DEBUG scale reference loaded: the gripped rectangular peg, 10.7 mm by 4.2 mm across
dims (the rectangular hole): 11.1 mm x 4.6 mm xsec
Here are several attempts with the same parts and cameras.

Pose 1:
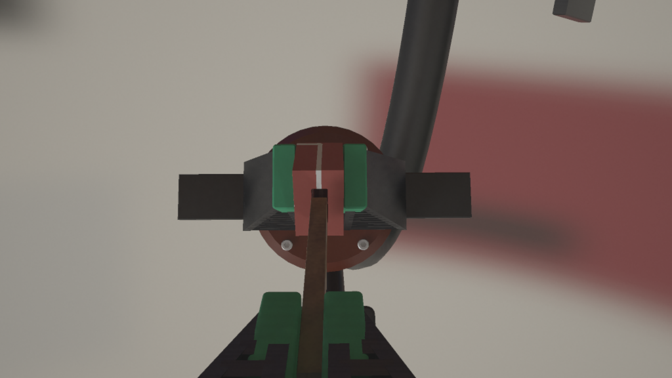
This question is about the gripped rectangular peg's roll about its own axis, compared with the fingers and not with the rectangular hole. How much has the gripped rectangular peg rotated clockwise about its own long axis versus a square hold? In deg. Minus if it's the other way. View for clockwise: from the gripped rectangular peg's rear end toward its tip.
0.0

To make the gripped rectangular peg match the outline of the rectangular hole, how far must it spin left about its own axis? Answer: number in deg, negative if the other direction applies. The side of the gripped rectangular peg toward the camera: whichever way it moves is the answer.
0.0

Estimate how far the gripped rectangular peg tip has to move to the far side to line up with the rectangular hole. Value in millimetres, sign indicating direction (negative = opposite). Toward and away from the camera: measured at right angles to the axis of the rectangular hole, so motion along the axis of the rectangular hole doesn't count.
0

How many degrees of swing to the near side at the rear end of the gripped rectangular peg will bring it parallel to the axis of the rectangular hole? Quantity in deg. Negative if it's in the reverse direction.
0.0

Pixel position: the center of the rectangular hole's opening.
x=319, y=206

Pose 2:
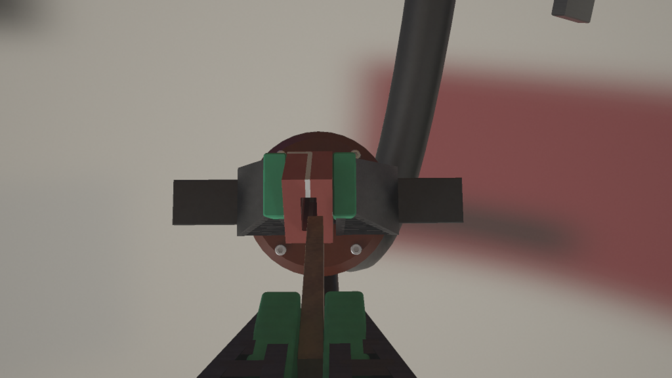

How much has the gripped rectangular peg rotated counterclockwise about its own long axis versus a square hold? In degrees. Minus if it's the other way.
0.1

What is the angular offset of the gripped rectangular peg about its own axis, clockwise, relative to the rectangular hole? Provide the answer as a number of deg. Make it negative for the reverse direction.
0.1

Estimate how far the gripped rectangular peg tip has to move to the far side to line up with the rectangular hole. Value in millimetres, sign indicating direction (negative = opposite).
-3

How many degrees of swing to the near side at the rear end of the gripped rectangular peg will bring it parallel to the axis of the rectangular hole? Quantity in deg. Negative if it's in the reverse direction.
-8.1

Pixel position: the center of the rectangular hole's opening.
x=309, y=214

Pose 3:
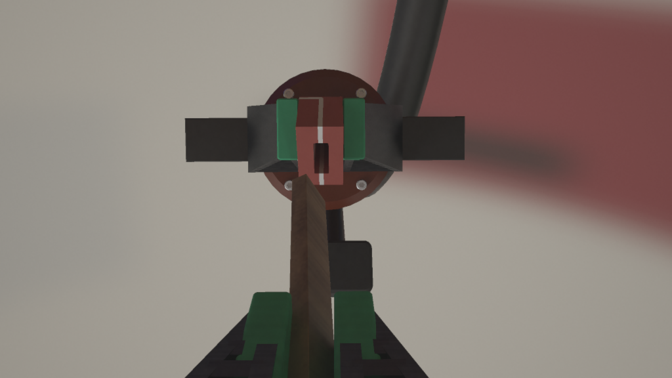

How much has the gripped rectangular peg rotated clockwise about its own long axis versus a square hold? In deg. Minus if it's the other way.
-26.3

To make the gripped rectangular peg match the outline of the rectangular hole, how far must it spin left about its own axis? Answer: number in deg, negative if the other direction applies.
-26.3

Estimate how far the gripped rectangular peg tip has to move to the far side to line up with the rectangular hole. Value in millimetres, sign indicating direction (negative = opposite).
4

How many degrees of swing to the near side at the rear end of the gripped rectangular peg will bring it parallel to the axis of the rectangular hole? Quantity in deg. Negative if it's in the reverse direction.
1.3

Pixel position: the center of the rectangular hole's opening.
x=321, y=158

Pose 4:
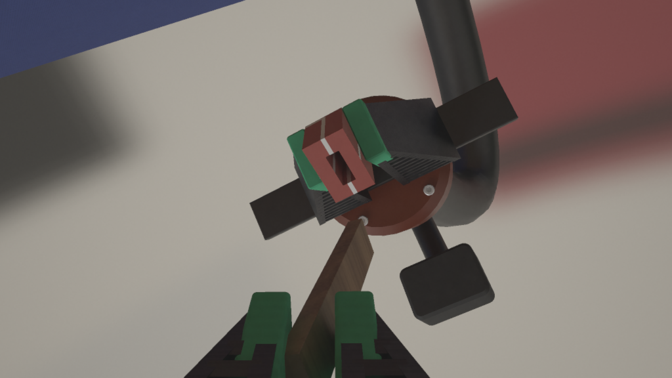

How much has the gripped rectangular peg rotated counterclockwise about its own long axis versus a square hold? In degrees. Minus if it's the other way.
19.5

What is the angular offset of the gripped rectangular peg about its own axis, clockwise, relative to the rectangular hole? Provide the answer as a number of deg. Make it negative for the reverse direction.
8.3

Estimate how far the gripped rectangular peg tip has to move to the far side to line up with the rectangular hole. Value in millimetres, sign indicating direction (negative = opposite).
-11

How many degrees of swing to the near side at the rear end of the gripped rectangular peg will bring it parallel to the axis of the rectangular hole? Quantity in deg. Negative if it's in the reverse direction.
-9.8

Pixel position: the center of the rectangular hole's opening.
x=340, y=168

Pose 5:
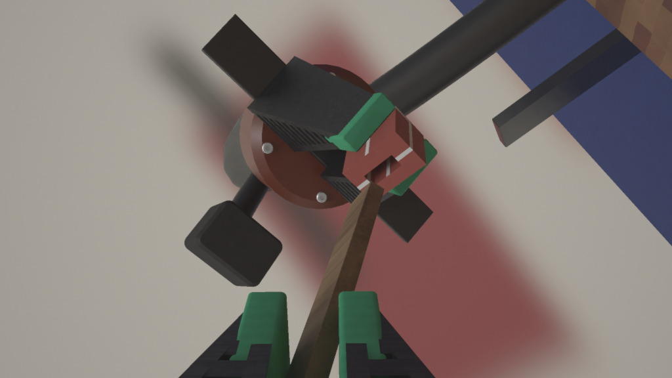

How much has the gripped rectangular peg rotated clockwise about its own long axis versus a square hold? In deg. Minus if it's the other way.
30.5

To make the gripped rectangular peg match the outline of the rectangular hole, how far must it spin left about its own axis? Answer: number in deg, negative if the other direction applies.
-14.5

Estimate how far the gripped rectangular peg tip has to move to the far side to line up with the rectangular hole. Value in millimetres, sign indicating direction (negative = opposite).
3

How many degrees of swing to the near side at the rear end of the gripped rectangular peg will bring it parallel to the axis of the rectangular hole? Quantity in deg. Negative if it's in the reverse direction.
5.1

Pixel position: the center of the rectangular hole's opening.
x=382, y=170

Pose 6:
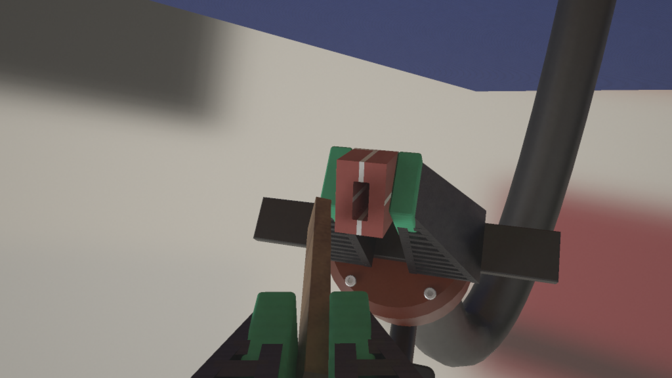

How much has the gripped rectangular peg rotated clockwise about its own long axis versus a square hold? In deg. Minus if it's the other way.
13.8

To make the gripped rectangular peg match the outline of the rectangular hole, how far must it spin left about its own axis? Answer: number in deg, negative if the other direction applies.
13.8

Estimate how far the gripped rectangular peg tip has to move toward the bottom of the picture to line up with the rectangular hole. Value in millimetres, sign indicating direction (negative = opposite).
-3

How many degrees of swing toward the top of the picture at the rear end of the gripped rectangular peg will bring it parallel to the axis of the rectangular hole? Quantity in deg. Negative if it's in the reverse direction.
13.2

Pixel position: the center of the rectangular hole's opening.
x=360, y=201

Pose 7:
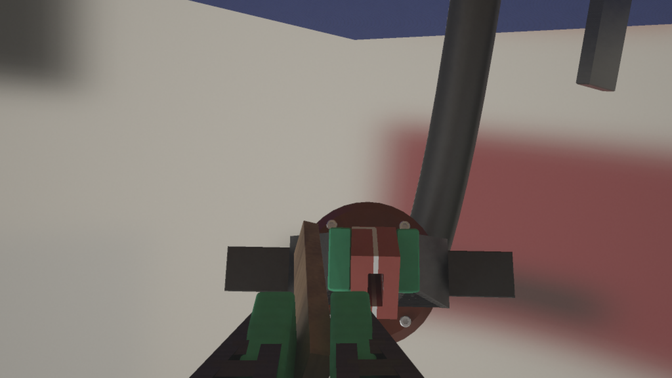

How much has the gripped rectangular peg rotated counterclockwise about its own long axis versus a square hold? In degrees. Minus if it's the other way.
-16.4

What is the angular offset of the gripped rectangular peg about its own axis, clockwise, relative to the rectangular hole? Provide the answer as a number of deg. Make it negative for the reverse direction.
16.2

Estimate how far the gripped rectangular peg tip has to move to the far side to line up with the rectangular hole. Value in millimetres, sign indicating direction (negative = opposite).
15

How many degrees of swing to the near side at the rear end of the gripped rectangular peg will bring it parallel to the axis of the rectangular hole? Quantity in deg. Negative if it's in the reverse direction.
-3.5

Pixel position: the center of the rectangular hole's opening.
x=375, y=290

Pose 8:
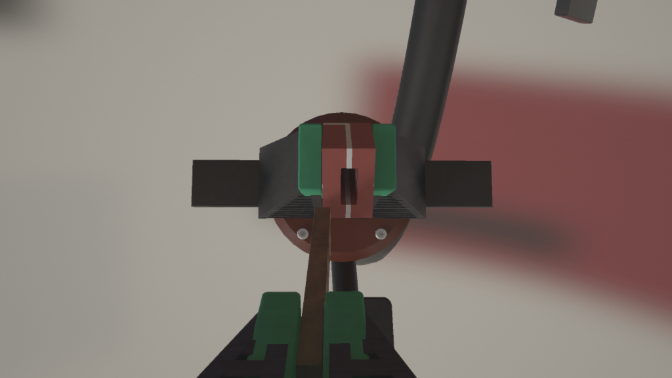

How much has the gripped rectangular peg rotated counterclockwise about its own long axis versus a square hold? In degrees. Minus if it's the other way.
0.0

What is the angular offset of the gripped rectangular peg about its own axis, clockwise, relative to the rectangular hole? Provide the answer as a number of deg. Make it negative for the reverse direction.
-0.6

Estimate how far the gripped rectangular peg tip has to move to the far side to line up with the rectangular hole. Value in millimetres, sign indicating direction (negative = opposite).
-10

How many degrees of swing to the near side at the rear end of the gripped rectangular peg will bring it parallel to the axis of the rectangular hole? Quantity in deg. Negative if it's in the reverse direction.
-4.3

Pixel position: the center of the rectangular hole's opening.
x=349, y=186
